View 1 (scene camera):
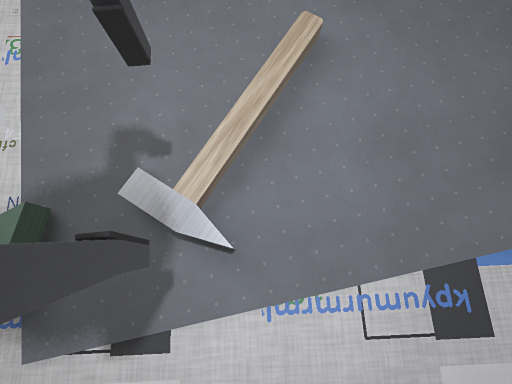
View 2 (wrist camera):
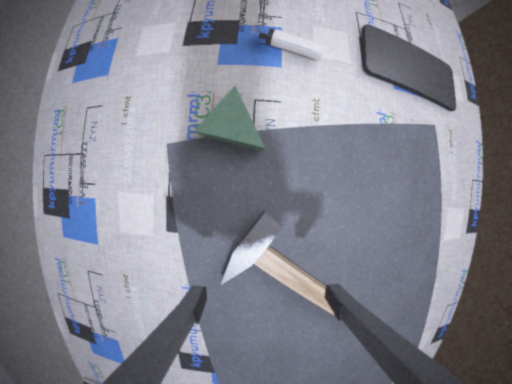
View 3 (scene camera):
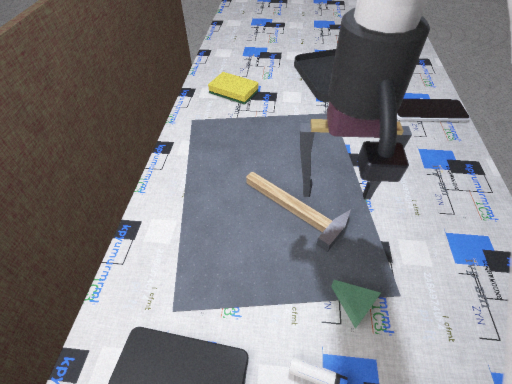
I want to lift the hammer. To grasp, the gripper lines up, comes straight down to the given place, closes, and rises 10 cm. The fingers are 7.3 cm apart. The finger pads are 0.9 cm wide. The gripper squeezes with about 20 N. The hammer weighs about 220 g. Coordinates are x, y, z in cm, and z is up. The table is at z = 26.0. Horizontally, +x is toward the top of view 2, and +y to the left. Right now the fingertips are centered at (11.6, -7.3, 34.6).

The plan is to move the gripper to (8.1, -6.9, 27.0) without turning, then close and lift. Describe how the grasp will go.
A finger hits the hammer on the way in.
